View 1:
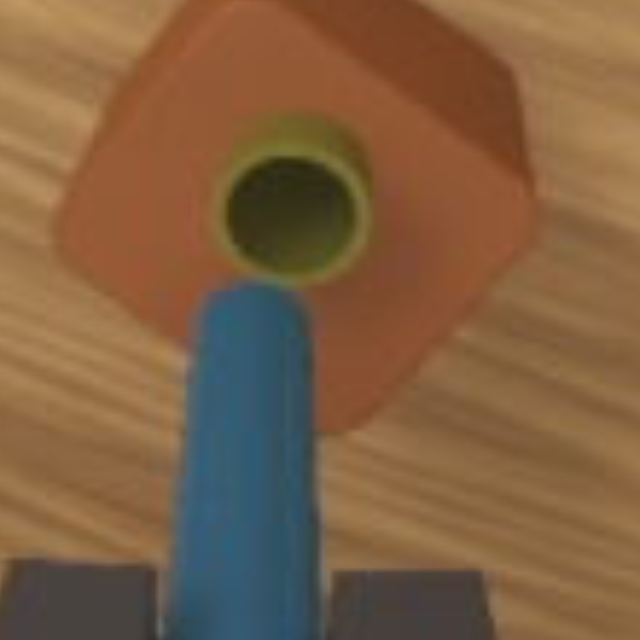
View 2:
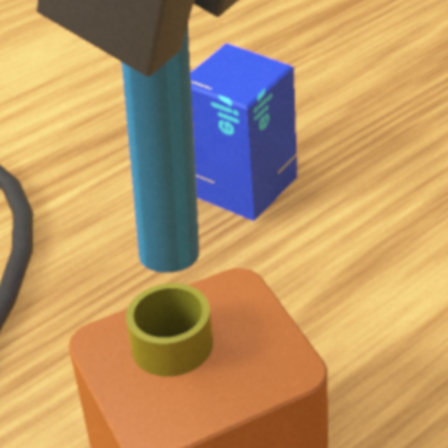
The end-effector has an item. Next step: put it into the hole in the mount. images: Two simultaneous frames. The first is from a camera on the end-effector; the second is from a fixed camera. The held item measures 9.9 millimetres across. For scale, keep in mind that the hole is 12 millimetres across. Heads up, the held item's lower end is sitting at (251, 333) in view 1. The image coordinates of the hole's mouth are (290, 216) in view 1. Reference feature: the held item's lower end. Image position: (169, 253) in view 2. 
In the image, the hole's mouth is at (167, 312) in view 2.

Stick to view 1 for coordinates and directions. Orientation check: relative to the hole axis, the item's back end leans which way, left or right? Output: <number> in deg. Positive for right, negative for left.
4

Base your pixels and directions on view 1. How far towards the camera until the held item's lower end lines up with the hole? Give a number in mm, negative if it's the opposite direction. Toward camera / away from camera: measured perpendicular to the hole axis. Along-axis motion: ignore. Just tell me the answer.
4

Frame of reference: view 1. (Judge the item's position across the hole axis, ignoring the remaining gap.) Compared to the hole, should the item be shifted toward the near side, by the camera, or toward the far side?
Toward the near side, 4 mm.

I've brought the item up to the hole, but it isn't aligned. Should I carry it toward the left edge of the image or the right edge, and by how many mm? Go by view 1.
The right edge, 2 mm

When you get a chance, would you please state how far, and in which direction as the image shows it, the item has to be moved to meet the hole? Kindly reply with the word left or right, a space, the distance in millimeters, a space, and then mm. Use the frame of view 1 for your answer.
right 2 mm
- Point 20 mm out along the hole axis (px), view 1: (274, 313)
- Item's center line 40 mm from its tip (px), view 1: (243, 613)
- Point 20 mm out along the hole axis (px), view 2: (156, 227)
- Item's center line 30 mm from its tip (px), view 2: (158, 98)
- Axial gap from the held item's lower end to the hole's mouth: 17 mm
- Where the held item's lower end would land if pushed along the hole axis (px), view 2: (178, 326)
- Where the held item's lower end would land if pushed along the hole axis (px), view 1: (267, 248)

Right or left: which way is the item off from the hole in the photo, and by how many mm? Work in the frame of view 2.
Right, 2 mm
